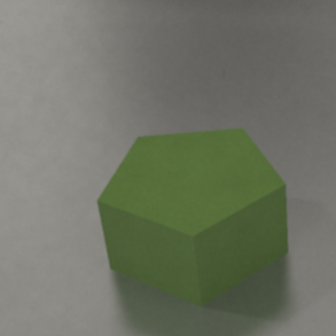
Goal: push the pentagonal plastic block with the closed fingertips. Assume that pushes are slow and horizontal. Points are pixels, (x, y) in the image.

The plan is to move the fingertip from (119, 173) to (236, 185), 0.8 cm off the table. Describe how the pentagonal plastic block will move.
It slides, and turns clockwise by about 40° (seen from above).
